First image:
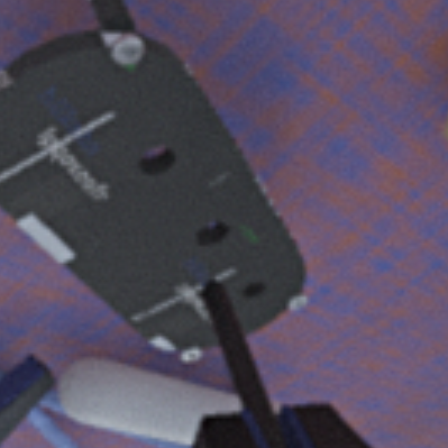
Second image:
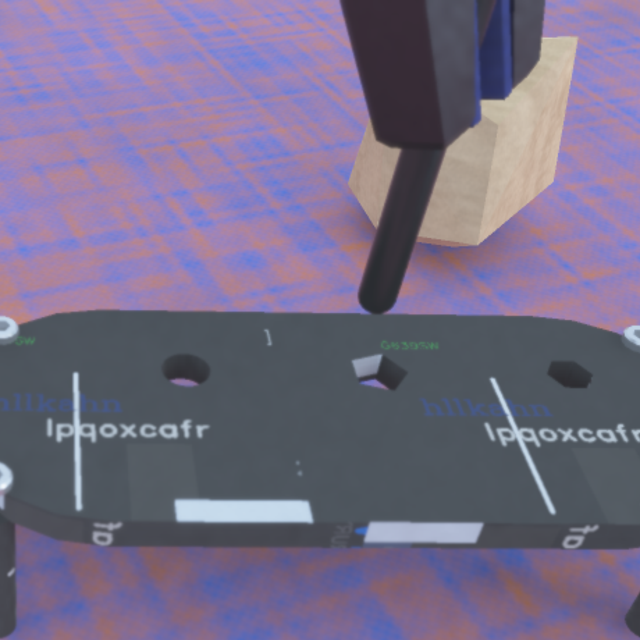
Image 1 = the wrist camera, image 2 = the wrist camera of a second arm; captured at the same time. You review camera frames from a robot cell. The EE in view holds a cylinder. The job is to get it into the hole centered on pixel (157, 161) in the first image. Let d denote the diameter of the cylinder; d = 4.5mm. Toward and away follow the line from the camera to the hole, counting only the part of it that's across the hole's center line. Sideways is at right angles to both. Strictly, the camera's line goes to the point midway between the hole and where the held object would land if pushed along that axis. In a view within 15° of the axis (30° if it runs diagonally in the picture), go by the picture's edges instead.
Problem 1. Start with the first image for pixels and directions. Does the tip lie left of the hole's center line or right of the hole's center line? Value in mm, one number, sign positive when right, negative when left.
1.4
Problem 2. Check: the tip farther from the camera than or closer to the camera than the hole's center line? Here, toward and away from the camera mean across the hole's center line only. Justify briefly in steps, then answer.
The first image: tip at (209, 282), hole at (157, 161)
The second image: tip at (372, 310), hole at (185, 369)
Let g be the gap along the axis, d the offset away from the first image's camera, and s the offset to the right in the first image
s ≈ 1.4 mm
In the first image it looks 22.8 mm out along the axis: 0.74 g + 0.67 d - 0.01 s = 22.8
In the second image it looks 20.9 mm across the axis (right is positive): 1.0 d + 0.03 s = 20.9
Solving: g = 11.9 mm, d = 20.9 mm
Final answer: farther
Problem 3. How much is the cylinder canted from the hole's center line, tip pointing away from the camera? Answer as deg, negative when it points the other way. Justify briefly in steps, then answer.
Tip at (209, 282)
30 mm back along its center line: (268, 438)
If it were straight, that would be at (259, 438)
The difference has a component of 3.1 px farther from the camera
At about 2.23 px/mm, that's 3.1 / 2.23 = 1.4 mm
Its back end leans asin(1.4 / 30) = 3° that way, so its tip points closer to the camera
Final answer: -3
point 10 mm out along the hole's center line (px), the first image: (173, 207)
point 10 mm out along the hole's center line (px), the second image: (194, 306)
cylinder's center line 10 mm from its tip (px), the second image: (395, 237)
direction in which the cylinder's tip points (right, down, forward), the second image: [-0.09, 0.76, 0.64]
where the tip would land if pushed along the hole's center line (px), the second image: (352, 386)
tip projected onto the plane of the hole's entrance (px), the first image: (191, 230)
